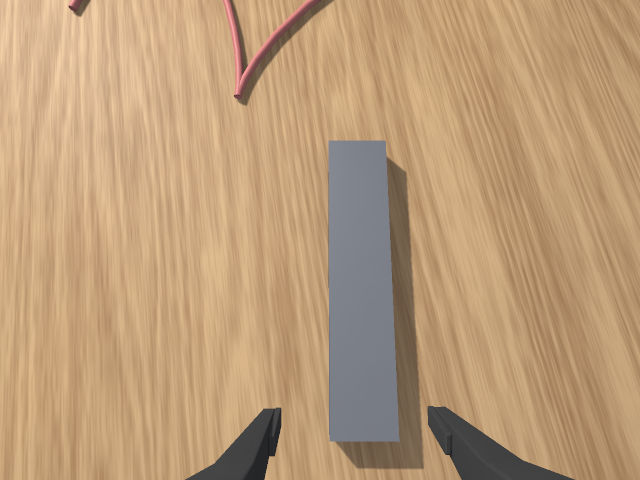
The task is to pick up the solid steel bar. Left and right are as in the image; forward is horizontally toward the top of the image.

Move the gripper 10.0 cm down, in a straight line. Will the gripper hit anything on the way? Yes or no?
No
